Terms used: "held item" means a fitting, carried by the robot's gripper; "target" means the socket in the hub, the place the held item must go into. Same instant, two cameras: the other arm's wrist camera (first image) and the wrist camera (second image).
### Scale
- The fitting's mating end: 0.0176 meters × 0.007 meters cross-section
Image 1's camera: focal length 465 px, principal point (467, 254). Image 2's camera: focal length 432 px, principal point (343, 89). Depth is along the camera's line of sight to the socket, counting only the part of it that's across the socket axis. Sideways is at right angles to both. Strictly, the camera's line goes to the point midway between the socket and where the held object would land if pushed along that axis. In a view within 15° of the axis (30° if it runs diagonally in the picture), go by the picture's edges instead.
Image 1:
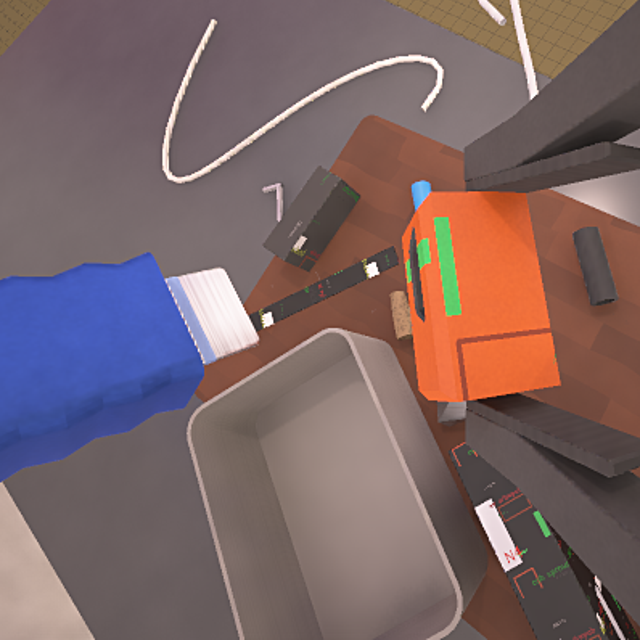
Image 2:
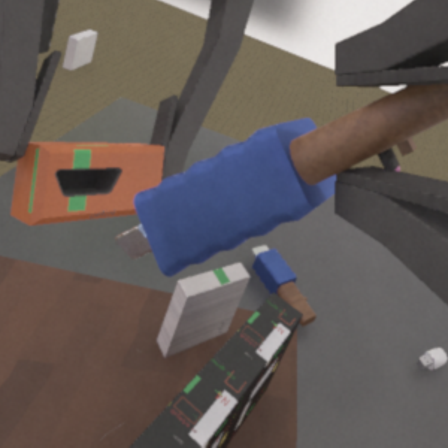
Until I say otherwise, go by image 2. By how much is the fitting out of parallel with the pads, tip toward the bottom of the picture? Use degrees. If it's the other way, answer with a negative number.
26

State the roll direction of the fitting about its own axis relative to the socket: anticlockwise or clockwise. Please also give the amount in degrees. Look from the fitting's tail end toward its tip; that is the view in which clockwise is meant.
anticlockwise, 13°

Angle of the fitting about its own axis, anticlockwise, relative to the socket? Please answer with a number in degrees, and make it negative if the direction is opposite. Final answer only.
13
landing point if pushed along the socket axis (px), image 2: (91, 217)
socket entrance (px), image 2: (89, 181)

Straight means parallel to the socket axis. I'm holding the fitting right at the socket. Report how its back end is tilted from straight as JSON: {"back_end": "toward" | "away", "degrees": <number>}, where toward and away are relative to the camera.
{"back_end": "away", "degrees": 6}

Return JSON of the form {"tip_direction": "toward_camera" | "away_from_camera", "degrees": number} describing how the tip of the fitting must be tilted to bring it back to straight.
{"tip_direction": "away_from_camera", "degrees": 6}

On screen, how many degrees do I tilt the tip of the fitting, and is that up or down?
32°, up

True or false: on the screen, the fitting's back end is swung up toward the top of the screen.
True
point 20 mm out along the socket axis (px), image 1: (309, 284)
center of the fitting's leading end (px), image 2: (144, 239)
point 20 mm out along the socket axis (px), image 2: (118, 189)
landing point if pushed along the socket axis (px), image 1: (407, 296)
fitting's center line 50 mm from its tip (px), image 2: (308, 160)
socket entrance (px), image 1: (415, 276)

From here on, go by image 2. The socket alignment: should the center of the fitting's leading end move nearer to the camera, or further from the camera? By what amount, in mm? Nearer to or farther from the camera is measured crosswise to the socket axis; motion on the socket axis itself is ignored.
nearer, 5.9 mm

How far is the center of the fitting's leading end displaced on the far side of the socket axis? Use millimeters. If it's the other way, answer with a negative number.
5.9
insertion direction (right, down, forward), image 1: [0.95, -0.06, 0.32]
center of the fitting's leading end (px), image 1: (236, 311)

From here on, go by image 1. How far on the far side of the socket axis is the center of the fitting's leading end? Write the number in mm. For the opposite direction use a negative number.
10.3

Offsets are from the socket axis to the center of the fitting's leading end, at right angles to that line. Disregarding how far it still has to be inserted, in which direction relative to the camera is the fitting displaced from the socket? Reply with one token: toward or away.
away

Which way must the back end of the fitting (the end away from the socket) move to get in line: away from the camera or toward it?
Away from the camera
